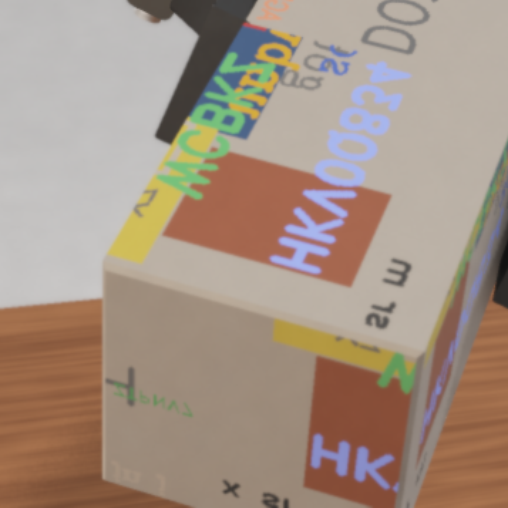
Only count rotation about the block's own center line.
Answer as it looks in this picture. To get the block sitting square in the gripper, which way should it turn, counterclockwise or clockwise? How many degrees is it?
15 degrees clockwise

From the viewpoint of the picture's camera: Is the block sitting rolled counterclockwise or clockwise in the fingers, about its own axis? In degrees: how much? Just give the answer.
15 degrees counterclockwise

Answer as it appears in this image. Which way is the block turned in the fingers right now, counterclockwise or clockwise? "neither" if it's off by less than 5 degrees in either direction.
Counterclockwise
